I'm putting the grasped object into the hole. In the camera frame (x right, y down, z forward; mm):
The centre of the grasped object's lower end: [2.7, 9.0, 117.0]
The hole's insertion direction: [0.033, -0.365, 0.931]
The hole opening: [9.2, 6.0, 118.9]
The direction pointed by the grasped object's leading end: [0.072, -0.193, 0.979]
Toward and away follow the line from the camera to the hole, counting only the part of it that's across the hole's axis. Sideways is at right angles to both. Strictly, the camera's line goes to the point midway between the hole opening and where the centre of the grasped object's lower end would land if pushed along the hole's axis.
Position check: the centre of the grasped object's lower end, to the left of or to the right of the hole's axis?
left
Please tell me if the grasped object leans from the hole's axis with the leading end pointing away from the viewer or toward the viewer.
away
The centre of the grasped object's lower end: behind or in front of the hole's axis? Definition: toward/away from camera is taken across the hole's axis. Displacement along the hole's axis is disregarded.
behind
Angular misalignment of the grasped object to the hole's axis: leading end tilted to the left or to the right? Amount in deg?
2° right
